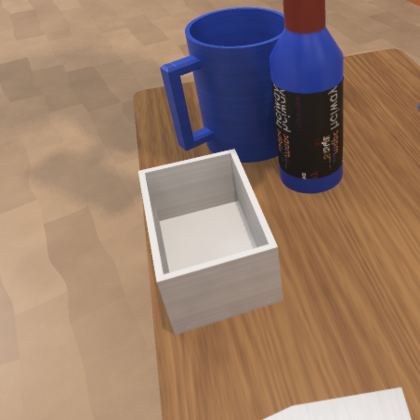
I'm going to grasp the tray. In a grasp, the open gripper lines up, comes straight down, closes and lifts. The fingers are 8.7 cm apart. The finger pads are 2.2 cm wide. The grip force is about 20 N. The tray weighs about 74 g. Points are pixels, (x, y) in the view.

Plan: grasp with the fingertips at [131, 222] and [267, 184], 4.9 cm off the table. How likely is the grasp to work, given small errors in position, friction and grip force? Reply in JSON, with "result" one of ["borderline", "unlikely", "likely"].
{"result": "borderline"}
